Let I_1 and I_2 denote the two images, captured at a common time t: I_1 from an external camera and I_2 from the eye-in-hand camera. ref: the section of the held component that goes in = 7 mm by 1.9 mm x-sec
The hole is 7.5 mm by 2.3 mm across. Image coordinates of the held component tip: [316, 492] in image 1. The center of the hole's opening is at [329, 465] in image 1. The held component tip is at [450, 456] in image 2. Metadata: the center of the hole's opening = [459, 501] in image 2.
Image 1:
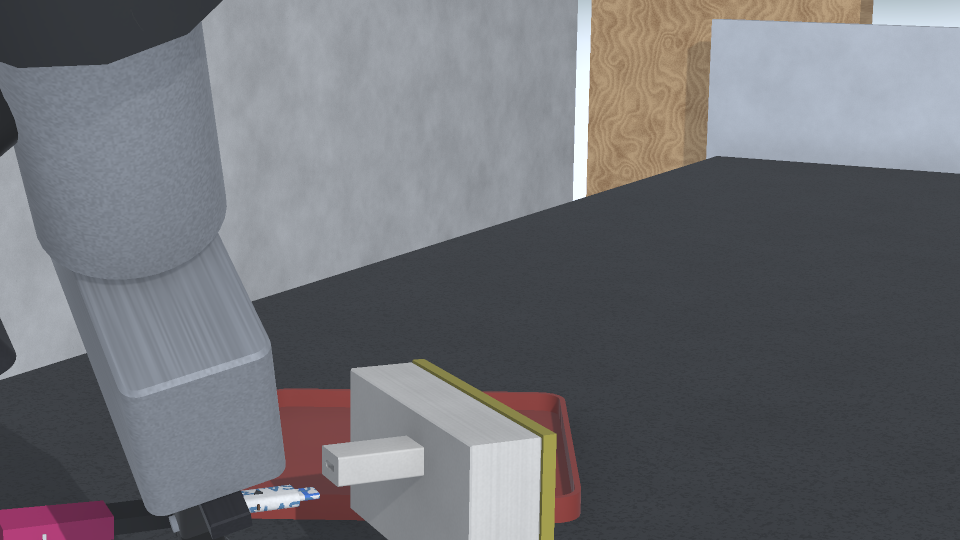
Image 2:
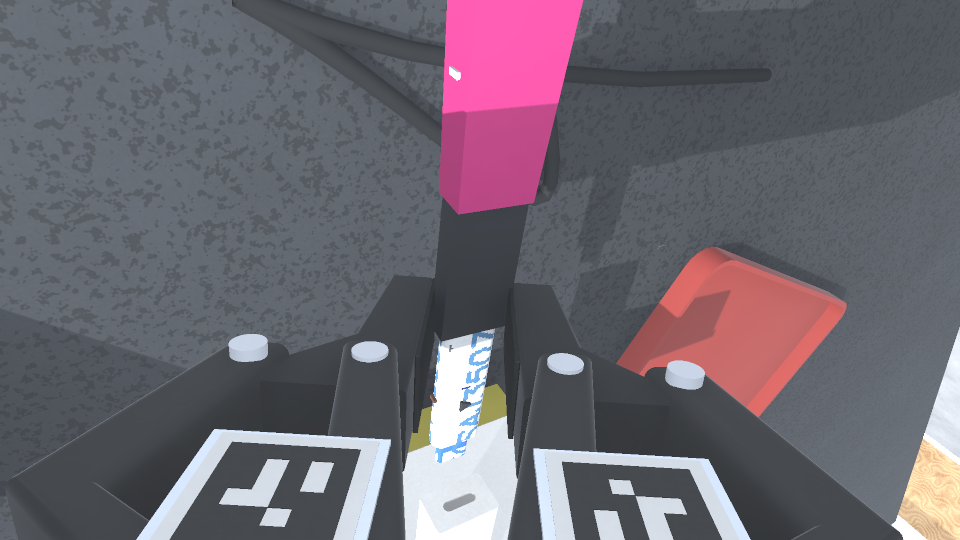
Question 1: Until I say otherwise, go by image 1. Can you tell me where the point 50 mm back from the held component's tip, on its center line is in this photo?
[155, 513]
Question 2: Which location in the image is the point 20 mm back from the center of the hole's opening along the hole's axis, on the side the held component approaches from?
[267, 473]
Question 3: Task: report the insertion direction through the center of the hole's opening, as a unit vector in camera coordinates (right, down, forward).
[0.90, -0.07, 0.42]
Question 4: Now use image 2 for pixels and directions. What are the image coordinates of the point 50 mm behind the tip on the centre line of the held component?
[476, 268]
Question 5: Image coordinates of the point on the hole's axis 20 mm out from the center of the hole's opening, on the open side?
[470, 439]
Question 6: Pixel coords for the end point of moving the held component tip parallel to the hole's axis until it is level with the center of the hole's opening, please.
[448, 466]
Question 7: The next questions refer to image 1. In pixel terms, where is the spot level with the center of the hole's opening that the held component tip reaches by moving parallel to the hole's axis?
[327, 491]
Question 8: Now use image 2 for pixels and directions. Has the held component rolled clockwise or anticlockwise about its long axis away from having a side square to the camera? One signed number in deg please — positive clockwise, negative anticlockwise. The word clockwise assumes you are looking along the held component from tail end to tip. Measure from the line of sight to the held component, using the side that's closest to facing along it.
-31
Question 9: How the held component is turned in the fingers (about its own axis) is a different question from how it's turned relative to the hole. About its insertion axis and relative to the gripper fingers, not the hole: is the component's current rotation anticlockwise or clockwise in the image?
anticlockwise
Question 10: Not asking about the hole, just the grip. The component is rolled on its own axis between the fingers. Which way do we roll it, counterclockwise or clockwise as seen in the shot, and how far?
Clockwise, 29°
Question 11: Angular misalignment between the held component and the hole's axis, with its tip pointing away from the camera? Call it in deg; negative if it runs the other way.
0
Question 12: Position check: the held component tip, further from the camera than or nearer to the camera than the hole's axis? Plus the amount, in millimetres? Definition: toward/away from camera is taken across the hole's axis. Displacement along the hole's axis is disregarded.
Further, 8.1 mm
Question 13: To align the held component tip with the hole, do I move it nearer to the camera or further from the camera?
Nearer
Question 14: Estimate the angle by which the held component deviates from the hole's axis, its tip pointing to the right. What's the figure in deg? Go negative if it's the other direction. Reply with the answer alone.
0
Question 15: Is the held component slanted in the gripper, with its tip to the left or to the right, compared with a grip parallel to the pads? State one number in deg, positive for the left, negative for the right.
3
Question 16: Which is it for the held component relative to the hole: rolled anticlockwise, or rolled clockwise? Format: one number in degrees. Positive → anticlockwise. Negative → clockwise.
-3
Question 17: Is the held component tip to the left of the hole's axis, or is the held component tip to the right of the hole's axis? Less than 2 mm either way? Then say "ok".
Left
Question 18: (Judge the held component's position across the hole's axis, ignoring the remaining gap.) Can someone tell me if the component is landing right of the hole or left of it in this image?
It's landing left of it.
